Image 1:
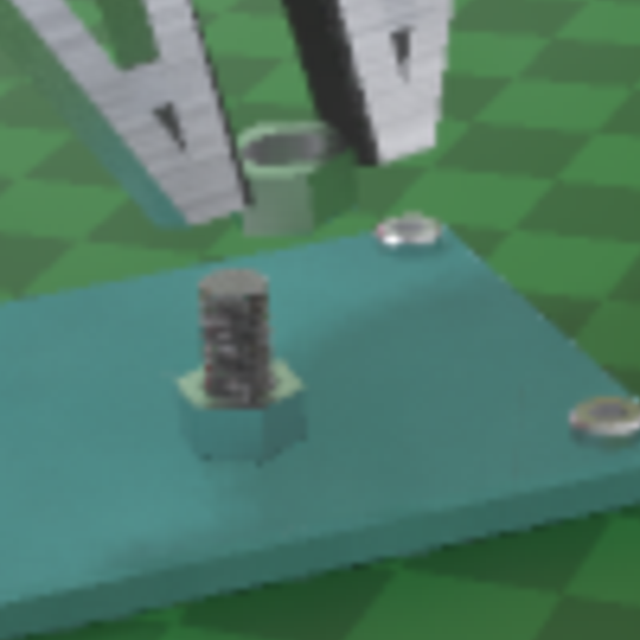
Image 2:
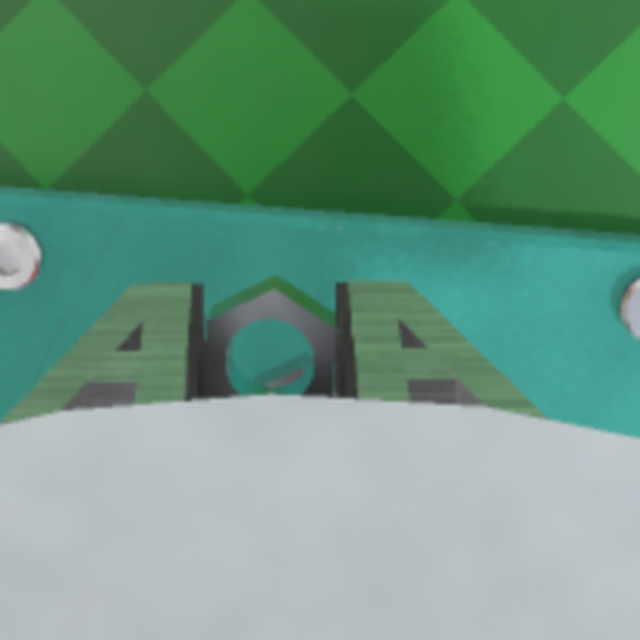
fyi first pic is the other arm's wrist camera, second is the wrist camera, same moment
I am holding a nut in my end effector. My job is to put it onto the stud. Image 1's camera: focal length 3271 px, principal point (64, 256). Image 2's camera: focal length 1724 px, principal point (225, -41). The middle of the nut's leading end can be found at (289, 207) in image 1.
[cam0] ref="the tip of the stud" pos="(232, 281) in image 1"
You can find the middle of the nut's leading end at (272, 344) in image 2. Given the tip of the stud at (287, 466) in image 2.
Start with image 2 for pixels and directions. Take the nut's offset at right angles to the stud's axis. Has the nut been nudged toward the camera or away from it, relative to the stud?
Toward it

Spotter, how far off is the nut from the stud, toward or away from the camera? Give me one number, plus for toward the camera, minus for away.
+13 mm
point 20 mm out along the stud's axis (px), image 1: (217, 57)
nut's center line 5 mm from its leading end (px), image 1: (282, 149)
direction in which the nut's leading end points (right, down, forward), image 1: [0.14, 0.89, 0.43]
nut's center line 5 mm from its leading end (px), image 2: (269, 362)
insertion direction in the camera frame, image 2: [0.13, -0.06, 0.99]
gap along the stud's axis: 12 mm
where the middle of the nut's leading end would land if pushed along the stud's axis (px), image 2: (286, 304)
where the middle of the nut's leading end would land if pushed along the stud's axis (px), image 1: (297, 342)
